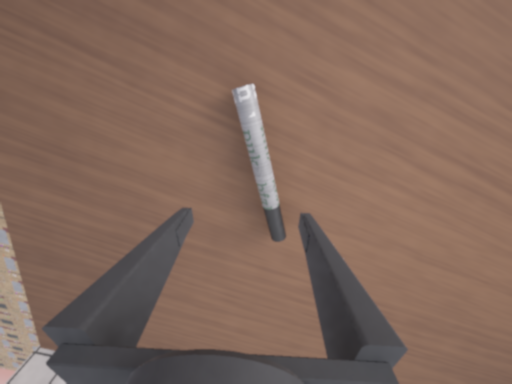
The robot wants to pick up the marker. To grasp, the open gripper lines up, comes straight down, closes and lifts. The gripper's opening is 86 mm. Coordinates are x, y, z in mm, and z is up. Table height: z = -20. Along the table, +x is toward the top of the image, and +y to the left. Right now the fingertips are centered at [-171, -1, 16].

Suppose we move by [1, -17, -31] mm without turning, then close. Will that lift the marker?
Yes.

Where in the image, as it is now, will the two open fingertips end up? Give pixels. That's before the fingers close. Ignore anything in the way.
[221, 195] and [312, 199]
